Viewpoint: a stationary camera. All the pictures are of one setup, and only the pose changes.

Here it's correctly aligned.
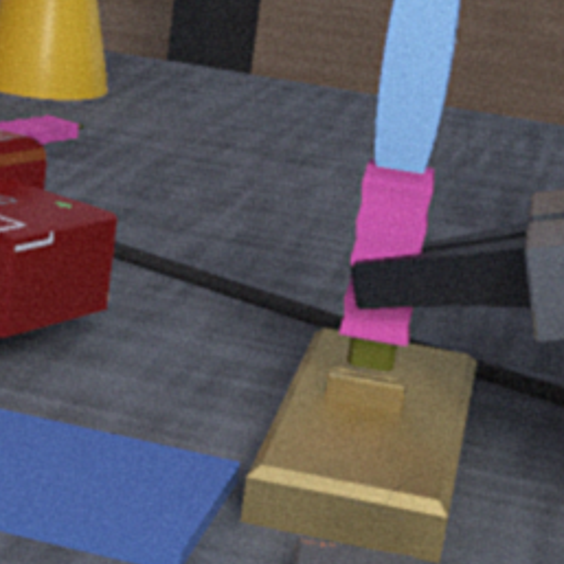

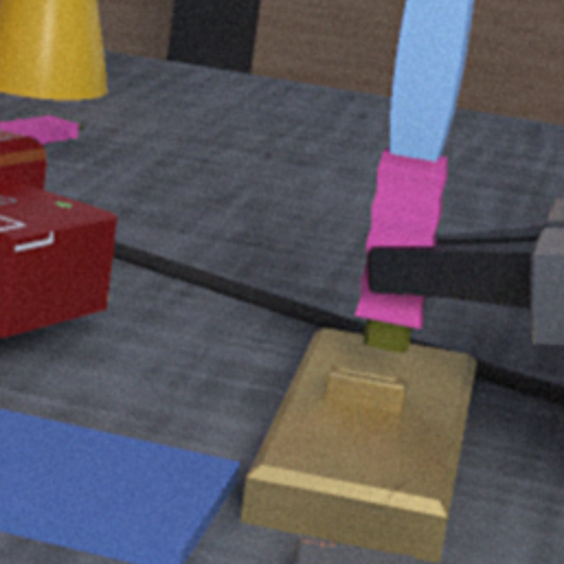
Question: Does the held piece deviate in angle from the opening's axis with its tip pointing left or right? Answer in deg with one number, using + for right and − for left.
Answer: 0
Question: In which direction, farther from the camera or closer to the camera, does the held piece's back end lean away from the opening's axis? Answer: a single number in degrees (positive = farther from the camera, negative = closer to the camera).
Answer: 0
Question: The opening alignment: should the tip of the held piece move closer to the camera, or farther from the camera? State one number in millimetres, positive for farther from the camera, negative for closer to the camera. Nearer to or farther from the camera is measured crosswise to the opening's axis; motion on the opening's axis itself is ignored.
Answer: -12.7
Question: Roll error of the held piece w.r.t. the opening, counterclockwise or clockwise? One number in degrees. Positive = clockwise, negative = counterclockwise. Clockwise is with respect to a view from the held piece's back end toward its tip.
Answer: 4
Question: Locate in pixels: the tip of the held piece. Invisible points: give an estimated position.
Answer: [384, 349]

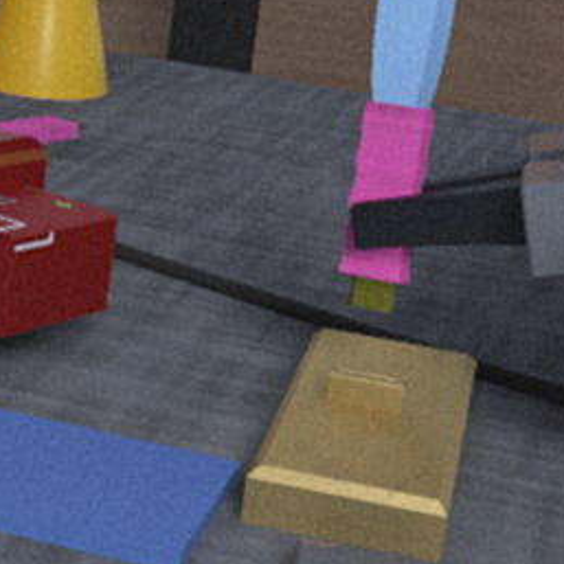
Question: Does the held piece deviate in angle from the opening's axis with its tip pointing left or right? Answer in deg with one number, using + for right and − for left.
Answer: 0
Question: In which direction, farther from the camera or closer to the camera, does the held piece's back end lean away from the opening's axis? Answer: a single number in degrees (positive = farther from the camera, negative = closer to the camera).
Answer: 10
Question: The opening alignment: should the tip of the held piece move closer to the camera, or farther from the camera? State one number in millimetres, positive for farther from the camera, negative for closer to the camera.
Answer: -7.3
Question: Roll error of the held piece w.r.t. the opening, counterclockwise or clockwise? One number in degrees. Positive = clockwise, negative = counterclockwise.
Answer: 20
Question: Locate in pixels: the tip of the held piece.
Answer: [368, 308]

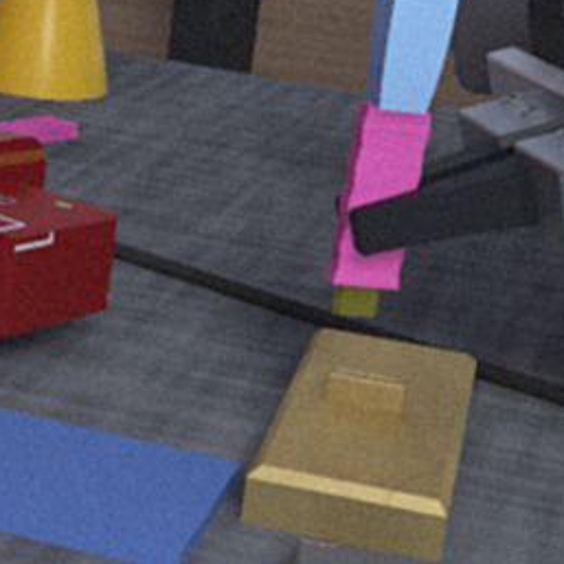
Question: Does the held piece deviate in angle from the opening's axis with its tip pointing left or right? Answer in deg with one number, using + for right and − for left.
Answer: -2
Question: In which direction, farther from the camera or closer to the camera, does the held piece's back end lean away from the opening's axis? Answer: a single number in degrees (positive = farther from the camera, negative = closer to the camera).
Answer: 2
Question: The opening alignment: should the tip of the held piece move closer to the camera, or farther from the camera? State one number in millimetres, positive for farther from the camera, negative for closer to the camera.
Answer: 4.4
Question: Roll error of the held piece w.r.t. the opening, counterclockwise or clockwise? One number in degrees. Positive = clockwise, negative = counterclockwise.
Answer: -26
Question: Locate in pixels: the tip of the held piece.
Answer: [355, 314]

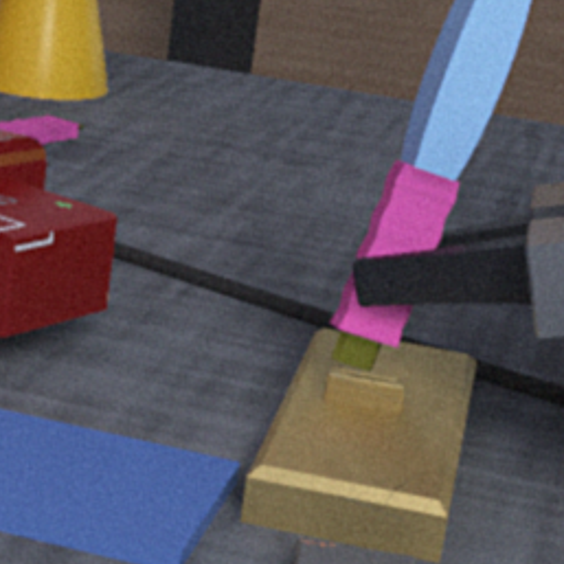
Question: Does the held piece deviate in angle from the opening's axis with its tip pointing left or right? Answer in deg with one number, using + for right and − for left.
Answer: -12
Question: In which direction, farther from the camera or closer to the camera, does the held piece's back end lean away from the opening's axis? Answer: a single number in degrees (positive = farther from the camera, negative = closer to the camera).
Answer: 11
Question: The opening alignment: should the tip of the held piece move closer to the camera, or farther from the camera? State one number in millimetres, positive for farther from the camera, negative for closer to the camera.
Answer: -0.4
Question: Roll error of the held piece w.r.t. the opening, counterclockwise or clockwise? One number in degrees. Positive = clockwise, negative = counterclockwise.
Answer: -27
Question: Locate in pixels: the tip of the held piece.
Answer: [352, 365]

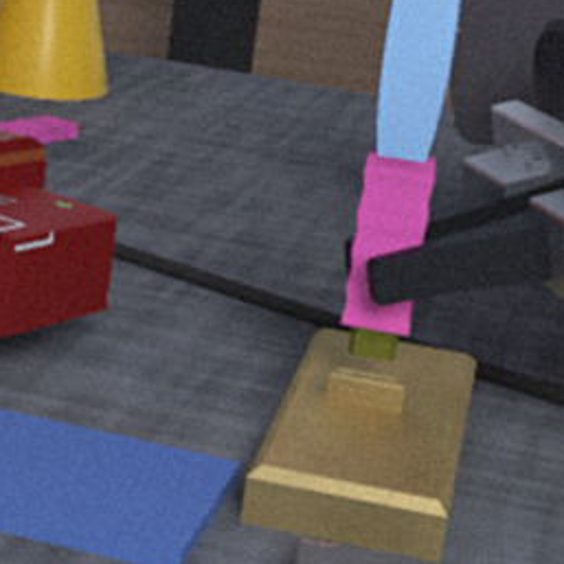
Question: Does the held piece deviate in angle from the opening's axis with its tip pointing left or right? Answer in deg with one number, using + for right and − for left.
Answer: 0
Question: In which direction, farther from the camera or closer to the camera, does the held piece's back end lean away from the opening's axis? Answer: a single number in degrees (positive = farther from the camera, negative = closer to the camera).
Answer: 0
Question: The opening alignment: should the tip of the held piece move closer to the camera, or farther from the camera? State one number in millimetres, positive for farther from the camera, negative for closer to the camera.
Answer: -0.2
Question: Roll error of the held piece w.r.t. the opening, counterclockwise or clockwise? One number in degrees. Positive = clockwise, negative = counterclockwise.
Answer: 0
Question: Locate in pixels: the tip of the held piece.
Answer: [370, 357]

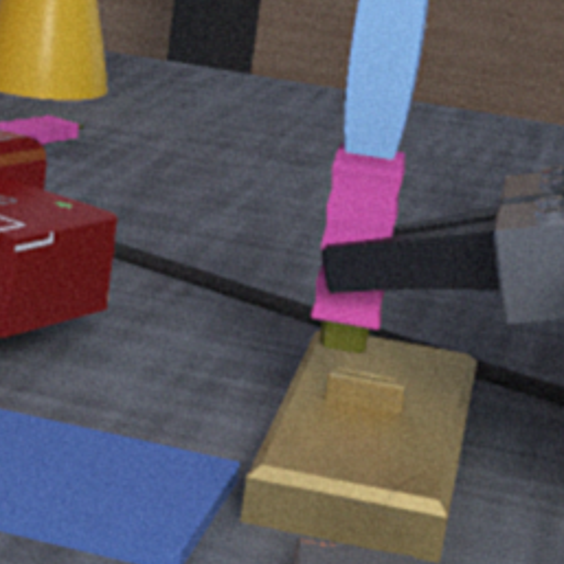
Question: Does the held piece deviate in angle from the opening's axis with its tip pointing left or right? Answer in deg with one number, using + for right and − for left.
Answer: 0
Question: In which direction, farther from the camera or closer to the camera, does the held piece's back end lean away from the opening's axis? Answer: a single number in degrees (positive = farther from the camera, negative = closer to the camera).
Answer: -4
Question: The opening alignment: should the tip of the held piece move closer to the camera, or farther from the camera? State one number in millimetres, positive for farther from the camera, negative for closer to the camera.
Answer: -0.4
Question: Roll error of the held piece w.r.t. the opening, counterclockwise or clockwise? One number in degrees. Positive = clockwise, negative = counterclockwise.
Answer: 0
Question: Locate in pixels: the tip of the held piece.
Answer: [341, 349]

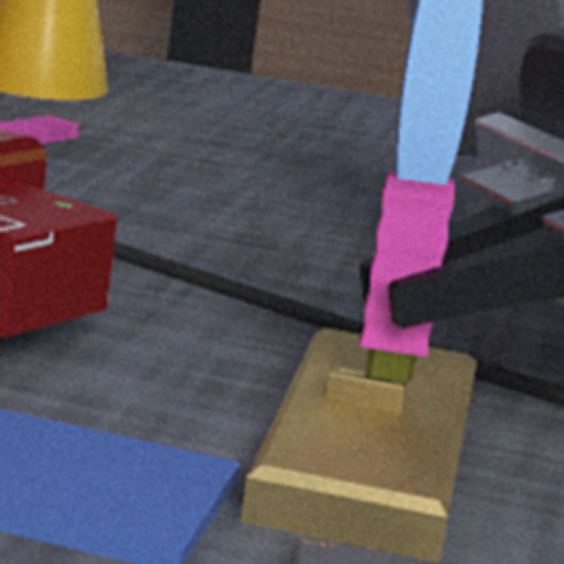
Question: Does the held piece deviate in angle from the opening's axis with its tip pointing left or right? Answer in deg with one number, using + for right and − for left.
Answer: 0
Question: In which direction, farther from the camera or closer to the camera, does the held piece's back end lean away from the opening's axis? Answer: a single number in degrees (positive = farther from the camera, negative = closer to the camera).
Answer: 0
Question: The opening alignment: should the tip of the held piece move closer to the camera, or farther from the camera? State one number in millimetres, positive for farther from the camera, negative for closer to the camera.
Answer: 0.2
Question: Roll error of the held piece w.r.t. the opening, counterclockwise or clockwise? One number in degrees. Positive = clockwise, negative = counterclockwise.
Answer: -7
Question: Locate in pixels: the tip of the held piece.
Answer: [388, 378]
